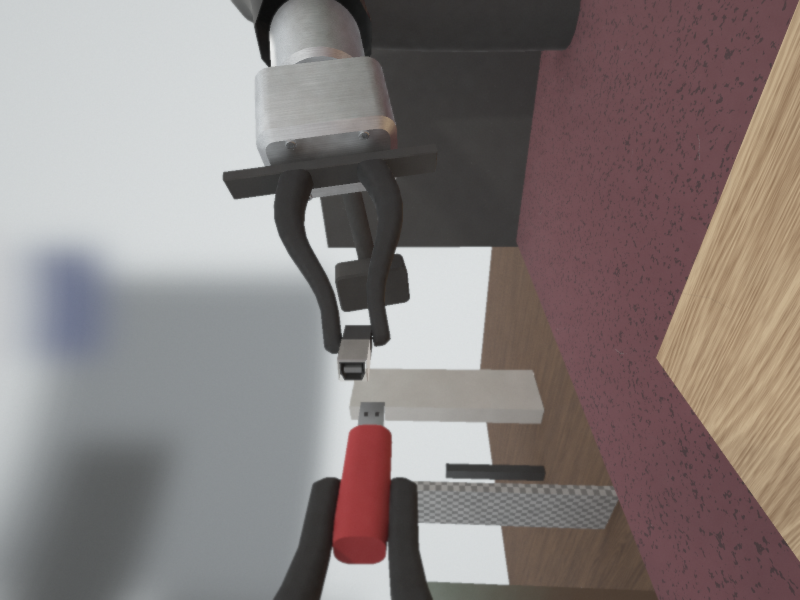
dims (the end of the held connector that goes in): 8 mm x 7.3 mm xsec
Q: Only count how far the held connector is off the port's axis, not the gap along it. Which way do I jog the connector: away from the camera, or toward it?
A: toward
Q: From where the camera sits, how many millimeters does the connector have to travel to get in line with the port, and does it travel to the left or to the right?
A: 9.0 mm, to the left
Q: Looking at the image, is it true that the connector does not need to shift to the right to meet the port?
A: Yes
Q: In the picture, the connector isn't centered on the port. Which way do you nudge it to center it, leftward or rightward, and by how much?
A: Leftward, 9.0 mm
